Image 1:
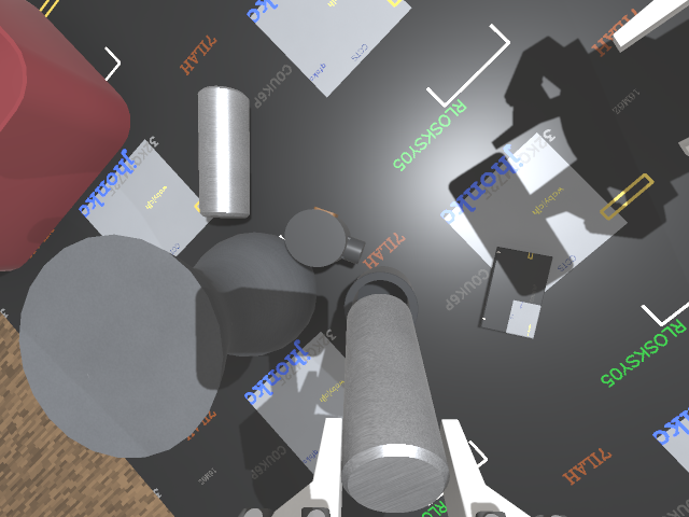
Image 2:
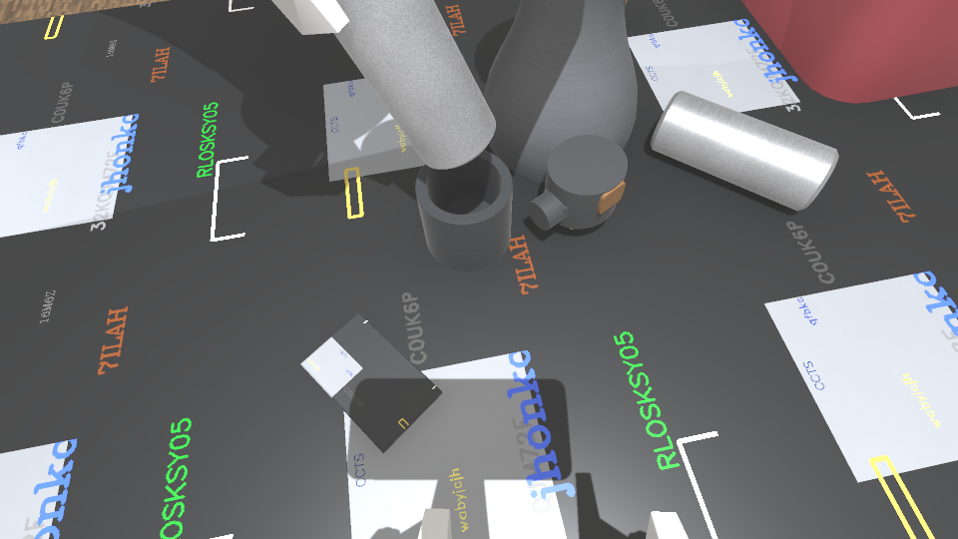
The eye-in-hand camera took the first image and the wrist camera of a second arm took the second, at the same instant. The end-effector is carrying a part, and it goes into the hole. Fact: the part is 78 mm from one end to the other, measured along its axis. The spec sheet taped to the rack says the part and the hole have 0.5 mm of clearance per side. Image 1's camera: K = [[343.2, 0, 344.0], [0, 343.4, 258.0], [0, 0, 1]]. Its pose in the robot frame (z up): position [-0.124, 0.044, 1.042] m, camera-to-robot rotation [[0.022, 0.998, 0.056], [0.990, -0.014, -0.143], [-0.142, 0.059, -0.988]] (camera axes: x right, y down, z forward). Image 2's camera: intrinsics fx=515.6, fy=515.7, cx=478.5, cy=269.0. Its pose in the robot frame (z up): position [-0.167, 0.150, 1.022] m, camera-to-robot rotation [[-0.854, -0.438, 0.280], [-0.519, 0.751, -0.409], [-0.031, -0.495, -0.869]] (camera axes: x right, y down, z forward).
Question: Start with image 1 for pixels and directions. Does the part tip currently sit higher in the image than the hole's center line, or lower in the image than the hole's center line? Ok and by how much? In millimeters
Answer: 0 mm

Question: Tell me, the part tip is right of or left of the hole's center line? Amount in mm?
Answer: 0 mm

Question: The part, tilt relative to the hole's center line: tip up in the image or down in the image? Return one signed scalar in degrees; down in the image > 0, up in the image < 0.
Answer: -23.5

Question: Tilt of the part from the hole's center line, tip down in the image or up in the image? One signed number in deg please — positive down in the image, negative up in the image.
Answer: -23.5
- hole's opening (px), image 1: x=380, y=308
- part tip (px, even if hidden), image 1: x=379, y=318
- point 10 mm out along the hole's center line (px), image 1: x=379, y=312
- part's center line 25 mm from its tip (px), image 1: x=382, y=354
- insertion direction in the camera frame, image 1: [0.14, -0.06, 0.99]
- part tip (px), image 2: x=460, y=142
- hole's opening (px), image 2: x=463, y=183
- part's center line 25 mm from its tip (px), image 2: x=428, y=89
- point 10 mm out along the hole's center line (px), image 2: x=462, y=168
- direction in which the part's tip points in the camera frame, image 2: [0.42, 0.56, 0.72]
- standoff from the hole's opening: 25 mm
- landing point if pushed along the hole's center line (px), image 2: x=464, y=184
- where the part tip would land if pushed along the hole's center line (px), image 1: x=380, y=308
